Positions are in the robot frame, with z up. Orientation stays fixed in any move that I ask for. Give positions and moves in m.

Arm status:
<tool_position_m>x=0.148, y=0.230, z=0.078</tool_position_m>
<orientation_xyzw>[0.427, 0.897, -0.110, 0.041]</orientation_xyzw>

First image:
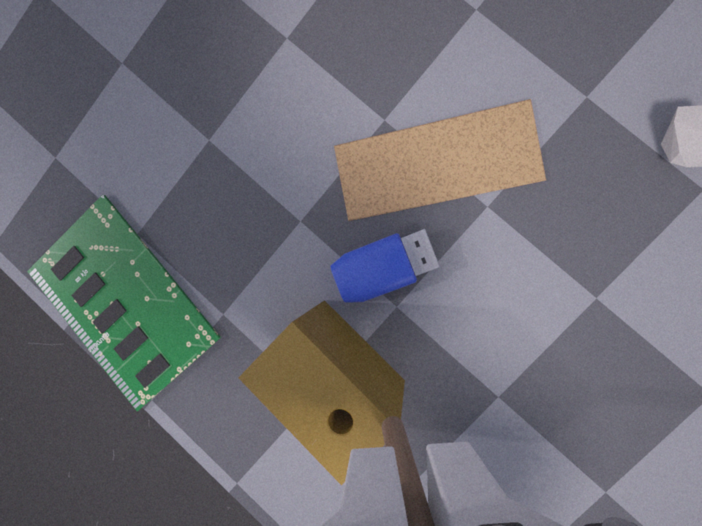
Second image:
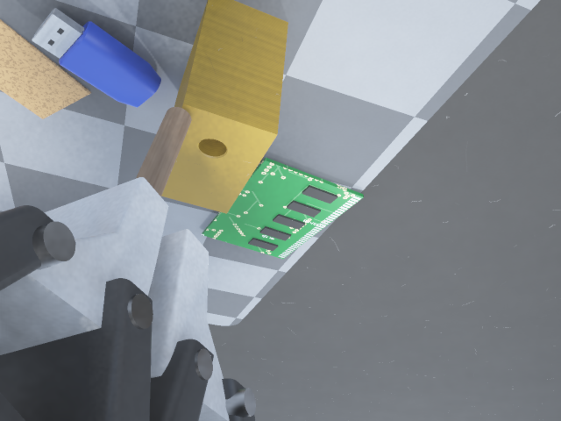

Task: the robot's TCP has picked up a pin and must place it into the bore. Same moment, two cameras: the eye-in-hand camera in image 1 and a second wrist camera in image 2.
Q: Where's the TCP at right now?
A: x=0.148, y=0.230, z=0.078
